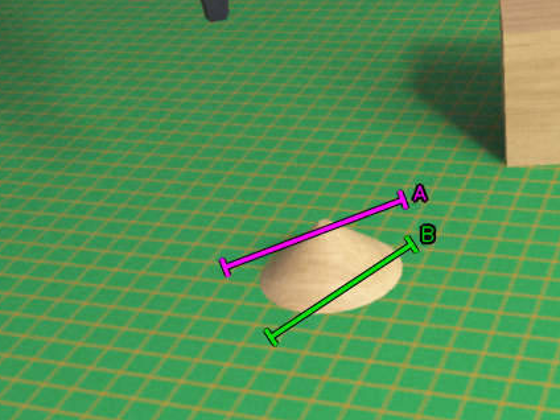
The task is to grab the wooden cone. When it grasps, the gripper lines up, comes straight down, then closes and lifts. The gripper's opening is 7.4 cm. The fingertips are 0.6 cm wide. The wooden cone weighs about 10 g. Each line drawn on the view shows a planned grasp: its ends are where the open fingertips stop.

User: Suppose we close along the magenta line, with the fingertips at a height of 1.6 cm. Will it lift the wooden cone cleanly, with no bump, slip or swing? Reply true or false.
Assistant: false
